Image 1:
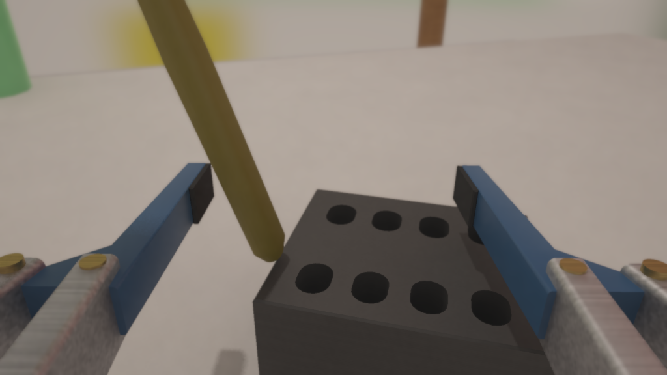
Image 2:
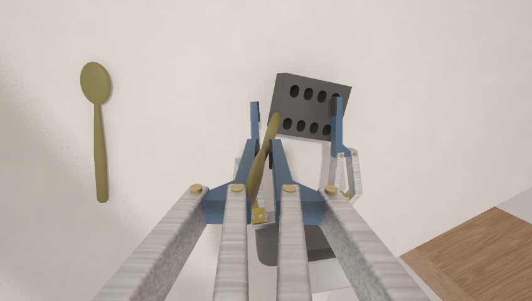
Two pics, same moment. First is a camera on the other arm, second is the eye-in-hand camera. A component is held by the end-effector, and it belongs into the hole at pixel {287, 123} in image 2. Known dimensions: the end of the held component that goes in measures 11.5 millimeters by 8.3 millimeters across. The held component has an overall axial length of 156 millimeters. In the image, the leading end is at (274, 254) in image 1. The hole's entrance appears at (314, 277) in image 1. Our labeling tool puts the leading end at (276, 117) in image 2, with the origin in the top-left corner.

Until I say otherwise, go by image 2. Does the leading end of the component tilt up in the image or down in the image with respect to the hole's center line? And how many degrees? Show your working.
Leading end at (276, 117)
50 mm back along its center line: (272, 130)
If it were straight, that would be at (289, 127)
The difference has a component of 2.8 px down in the image
At about 1.21 px/mm, that's 2.8 / 1.21 = 2.3 mm
Its back end leans asin(2.3 / 50) = 3° that way, so its leading end points up in the image
Final answer: up, 3°
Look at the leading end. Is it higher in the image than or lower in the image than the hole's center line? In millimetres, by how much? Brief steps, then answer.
Leading end at (276, 117), hole at (287, 123)
Gap along the axis ≈ 1.6 mm
Pushed straight in, it lands at (276, 116)
Its miss has a component of 7.2 px up in the image
Scale that way ≈ 0.96 px/mm
Offset = 7.2 / 0.96 = 7.5 mm
Final answer: higher, 7.5 mm
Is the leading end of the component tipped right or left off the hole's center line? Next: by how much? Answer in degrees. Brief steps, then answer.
Leading end at (276, 117)
50 mm back along its center line: (272, 130)
If it were straight, that would be at (289, 127)
The difference has a component of 17.2 px left
At about 1.2 px/mm, that's 17.2 / 1.2 = 14.3 mm
Its back end leans asin(14.3 / 50) = 17° that way, so its leading end points right
Final answer: right, 17°
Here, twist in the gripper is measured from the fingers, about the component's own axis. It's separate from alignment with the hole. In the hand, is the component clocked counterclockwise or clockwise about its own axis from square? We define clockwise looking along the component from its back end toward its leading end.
clockwise
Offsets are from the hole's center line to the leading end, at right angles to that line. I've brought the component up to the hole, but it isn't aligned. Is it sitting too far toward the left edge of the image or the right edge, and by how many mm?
The left edge, 12.1 mm
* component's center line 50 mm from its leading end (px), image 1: (200, 87)
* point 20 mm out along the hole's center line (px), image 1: (314, 214)
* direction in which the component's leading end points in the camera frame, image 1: [0.27, 0.83, 0.48]
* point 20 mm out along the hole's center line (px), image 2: (292, 127)
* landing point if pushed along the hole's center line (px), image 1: (274, 258)
